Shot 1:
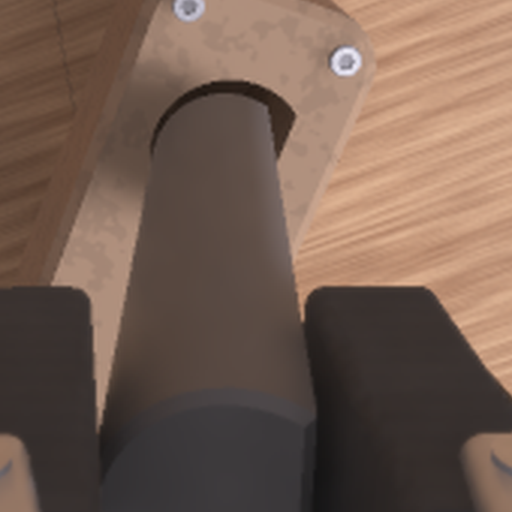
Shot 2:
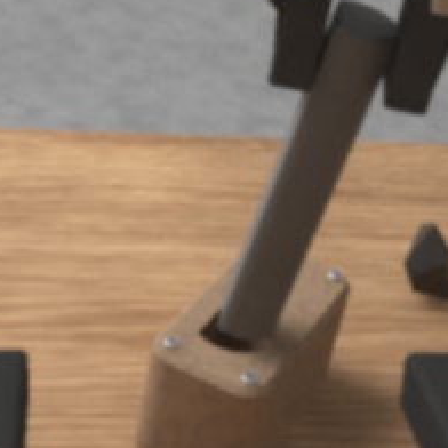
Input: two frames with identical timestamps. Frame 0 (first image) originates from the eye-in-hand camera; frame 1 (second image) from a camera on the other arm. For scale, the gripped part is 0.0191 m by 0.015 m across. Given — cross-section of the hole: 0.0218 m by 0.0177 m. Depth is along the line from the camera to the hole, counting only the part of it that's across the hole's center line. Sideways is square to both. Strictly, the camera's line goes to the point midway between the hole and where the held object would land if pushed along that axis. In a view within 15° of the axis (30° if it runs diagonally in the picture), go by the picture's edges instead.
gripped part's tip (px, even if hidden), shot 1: (223, 161)
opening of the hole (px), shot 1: (227, 156)
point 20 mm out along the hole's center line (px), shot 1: (248, 205)
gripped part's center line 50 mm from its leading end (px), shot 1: (225, 299)
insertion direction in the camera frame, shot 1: [0.00, -0.32, 0.95]
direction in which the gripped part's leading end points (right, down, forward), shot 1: [0.12, -0.28, 0.95]
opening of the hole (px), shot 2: (234, 327)
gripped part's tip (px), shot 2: (240, 318)
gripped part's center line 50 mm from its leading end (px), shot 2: (302, 163)
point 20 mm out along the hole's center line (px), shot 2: (248, 265)
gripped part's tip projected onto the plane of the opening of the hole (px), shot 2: (237, 329)
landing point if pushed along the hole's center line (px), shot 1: (220, 153)
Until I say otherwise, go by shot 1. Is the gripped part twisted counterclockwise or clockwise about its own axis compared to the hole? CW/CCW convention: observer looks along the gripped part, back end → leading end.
counterclockwise
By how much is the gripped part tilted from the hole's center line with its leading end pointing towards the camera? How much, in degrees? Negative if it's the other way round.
-4.6
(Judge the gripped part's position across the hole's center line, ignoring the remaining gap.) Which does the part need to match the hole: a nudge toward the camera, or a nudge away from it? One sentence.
It needs a nudge away from the camera.
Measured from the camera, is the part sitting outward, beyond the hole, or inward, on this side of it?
Inward
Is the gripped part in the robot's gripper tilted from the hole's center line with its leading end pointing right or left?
right
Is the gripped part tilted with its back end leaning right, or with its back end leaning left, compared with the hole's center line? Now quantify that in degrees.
left, 5.6°
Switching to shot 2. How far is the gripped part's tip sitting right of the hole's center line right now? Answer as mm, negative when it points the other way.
+1
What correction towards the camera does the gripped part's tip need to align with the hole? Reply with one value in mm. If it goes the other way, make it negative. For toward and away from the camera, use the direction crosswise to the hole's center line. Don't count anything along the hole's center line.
0
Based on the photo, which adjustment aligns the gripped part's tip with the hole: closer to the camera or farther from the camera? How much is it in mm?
0 mm
